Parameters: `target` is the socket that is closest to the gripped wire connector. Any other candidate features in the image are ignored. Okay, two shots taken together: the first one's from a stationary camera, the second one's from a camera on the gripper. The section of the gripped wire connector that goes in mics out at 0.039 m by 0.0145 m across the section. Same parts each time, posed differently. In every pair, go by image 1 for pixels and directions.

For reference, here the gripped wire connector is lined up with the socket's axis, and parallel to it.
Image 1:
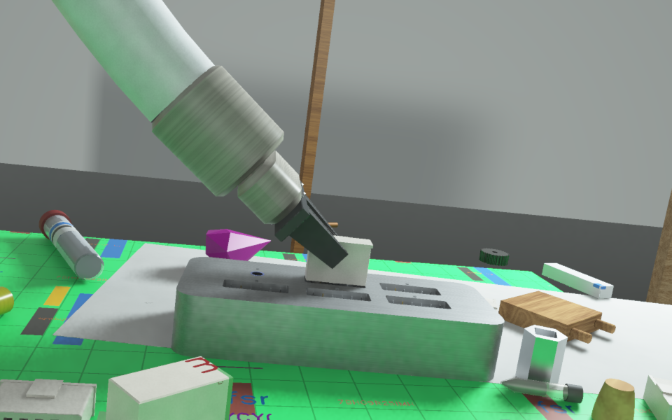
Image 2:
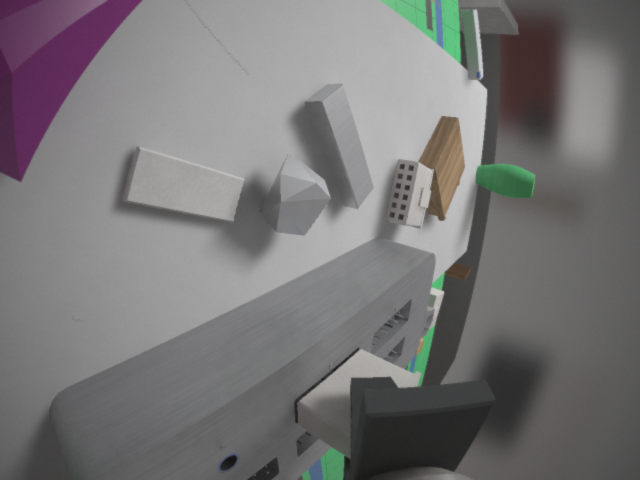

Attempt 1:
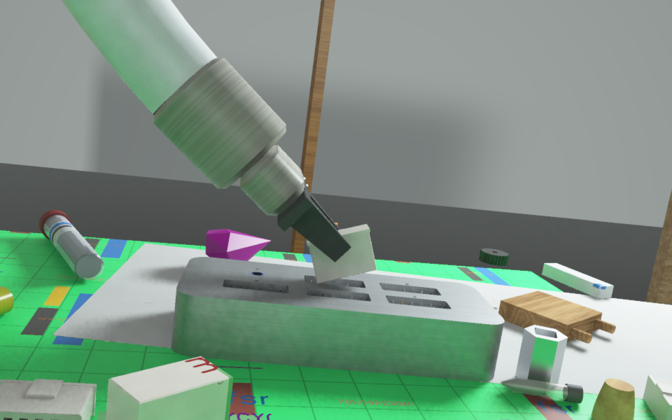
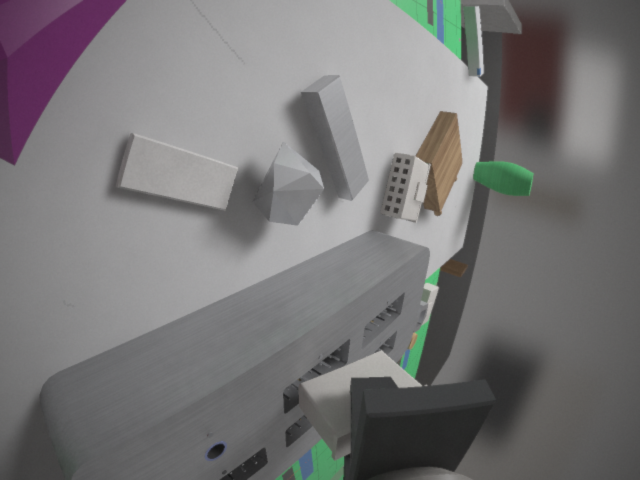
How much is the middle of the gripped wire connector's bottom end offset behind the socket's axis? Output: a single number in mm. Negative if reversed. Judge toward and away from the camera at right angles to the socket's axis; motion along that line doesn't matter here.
-1.4

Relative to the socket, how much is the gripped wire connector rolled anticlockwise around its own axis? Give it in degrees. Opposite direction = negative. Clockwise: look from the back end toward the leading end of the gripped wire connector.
0
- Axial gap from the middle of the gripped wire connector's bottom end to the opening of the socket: 6.6 mm

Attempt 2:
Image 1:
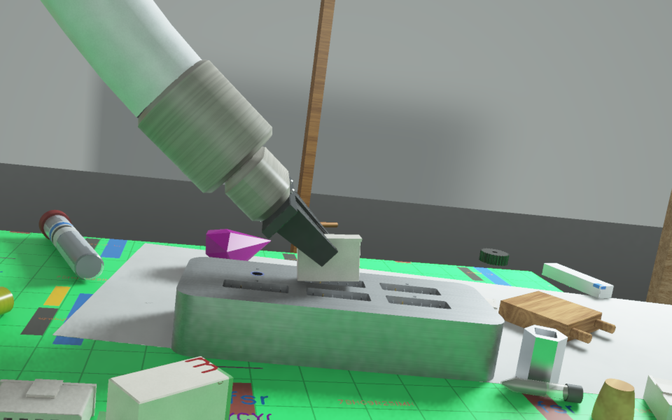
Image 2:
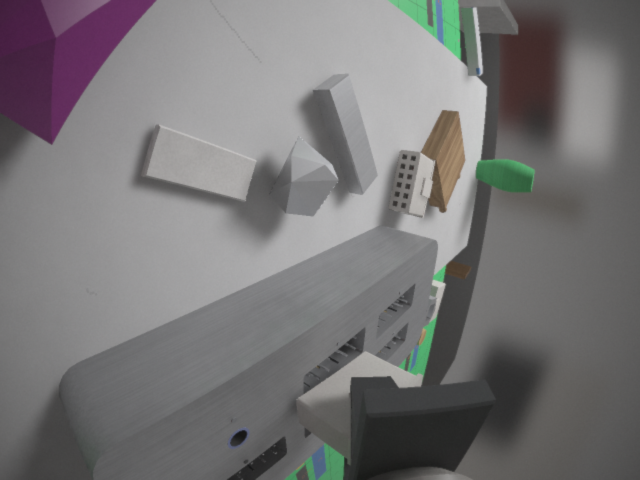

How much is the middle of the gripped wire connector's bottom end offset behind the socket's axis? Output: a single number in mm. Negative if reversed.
-7.5

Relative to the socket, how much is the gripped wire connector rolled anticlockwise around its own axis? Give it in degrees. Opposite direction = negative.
0
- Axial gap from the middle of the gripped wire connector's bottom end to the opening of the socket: 3.4 mm

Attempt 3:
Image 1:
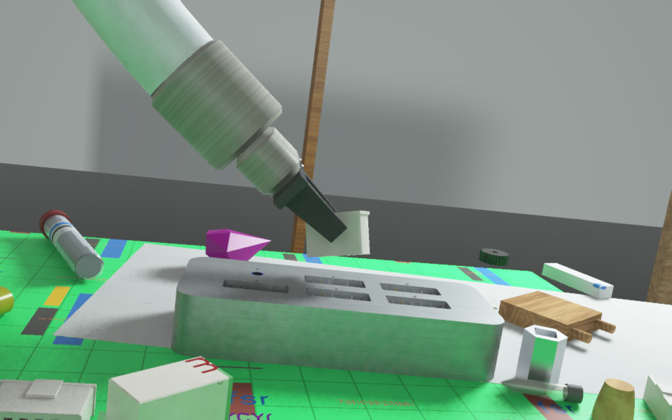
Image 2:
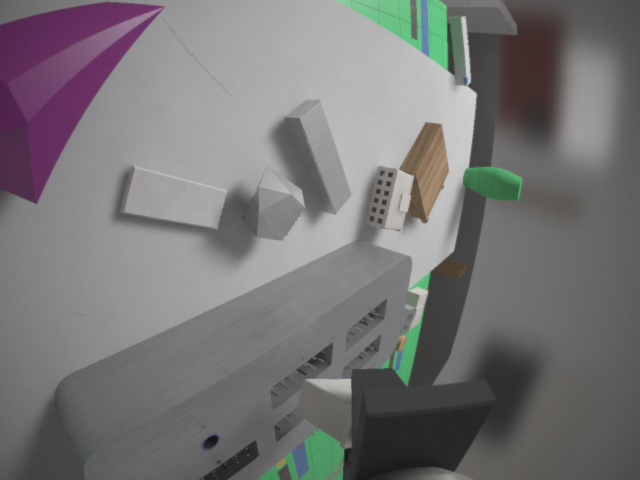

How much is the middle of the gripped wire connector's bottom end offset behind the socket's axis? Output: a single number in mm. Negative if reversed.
0.0

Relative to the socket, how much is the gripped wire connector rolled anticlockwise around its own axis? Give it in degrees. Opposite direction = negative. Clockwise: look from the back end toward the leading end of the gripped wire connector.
-31
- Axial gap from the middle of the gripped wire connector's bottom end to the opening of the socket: 17.4 mm
